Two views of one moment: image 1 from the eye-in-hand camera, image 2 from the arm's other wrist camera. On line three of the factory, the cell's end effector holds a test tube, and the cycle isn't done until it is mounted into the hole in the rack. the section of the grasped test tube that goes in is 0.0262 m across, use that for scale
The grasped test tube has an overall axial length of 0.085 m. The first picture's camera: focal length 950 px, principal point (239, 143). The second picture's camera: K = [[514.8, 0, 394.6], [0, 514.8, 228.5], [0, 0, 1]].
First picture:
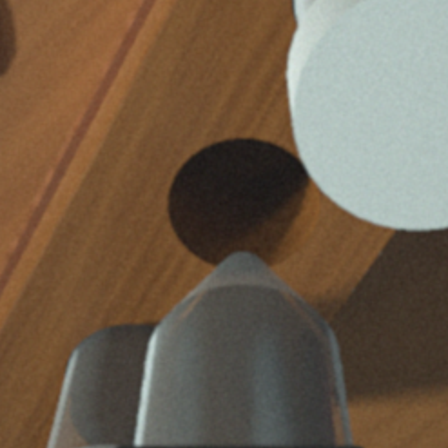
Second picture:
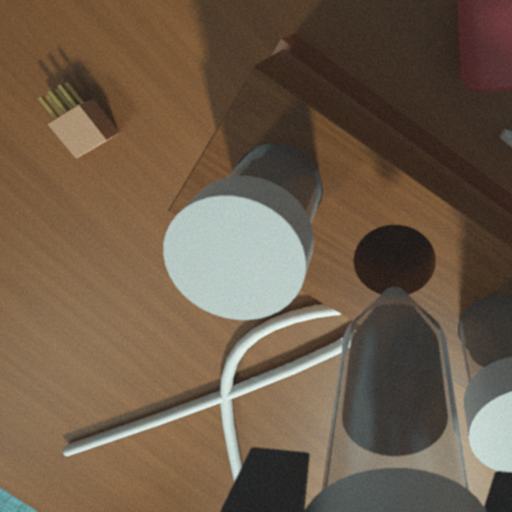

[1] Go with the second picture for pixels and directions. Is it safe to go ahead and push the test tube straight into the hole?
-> Yes. It's lined up and straight, so slide it straight in.
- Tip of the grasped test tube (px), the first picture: (242, 269)
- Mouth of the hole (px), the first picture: (243, 206)
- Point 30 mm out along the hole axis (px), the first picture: (244, 305)
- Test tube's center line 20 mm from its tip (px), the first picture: (243, 348)
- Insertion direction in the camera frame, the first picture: [0.00, -0.43, 0.90]
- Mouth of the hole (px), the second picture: (394, 261)
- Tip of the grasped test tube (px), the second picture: (394, 296)
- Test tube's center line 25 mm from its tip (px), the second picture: (394, 351)
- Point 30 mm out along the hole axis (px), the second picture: (394, 315)
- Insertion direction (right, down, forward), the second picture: [0.00, -0.43, 0.90]
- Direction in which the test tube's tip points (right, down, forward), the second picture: [0.00, -0.43, 0.90]
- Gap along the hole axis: 20 mm
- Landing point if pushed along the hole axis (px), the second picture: (394, 262)
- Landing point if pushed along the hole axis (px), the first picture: (242, 206)
